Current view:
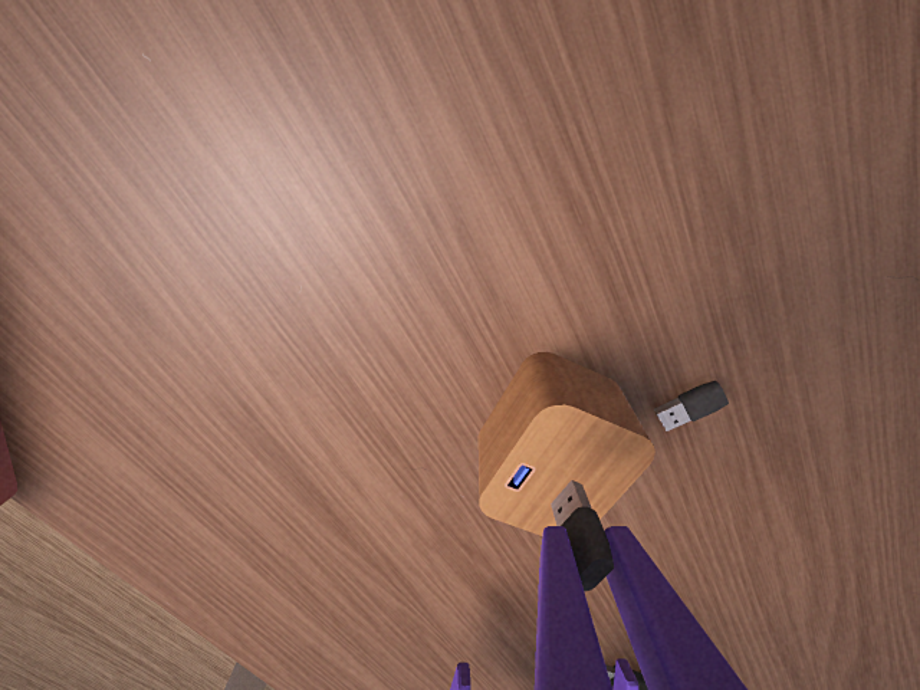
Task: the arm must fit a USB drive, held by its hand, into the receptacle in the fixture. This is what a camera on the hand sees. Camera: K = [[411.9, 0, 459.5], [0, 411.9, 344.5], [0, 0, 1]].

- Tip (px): (566, 494)
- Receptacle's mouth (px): (519, 477)
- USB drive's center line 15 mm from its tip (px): (578, 531)
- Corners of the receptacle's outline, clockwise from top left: (521, 464), (533, 468), (517, 489), (506, 485)
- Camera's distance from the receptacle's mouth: 17.5 cm
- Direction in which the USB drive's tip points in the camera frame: [-0.01, -0.40, 0.92]
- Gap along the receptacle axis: 24.1 mm
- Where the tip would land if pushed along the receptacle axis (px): (553, 444)
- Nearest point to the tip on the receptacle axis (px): (526, 528)
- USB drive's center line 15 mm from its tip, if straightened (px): (576, 533)

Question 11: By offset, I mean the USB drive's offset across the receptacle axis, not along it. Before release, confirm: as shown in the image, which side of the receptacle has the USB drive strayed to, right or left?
Right

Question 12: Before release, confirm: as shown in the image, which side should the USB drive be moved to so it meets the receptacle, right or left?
Left

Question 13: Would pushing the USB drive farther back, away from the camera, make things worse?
No

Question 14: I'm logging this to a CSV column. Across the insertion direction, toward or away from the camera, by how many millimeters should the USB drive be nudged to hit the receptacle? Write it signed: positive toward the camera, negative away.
-13.8

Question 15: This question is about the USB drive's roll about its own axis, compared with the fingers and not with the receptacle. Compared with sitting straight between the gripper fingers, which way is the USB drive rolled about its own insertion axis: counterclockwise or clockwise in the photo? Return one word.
clockwise

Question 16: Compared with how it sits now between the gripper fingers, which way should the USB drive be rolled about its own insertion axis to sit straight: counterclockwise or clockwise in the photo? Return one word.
counterclockwise

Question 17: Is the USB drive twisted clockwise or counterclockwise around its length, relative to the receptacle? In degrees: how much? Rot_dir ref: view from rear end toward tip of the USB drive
5 deg clockwise

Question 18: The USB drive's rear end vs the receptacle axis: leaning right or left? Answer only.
Right

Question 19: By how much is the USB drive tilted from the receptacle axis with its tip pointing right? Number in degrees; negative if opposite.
-3
